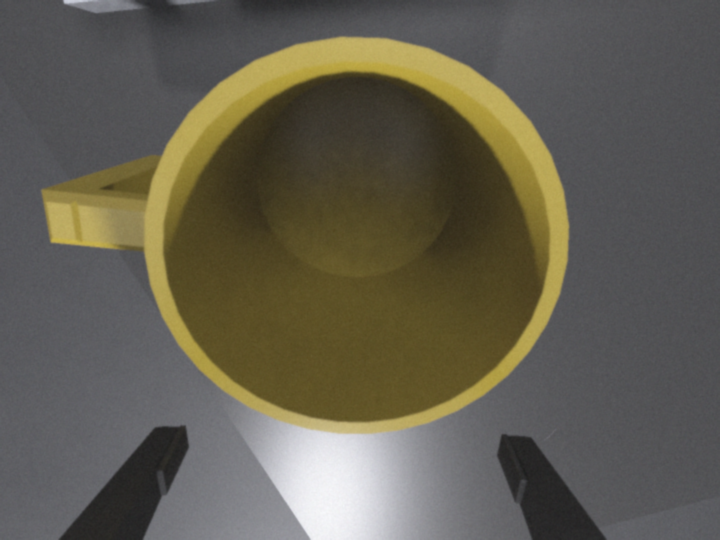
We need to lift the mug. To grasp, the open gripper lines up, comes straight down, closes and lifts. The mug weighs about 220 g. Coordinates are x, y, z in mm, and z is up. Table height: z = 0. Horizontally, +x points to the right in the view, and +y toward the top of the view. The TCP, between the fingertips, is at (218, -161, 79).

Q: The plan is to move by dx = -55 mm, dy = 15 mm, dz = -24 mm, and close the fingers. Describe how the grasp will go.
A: A finger hits the mug on the way in.

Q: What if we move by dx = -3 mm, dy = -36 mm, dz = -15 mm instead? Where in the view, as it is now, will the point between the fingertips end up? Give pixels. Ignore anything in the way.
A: (338, 491)

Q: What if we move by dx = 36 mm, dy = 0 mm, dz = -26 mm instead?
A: (458, 377)

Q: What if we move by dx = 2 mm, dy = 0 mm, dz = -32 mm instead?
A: (354, 367)

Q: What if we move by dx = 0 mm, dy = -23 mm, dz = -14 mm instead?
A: (346, 460)
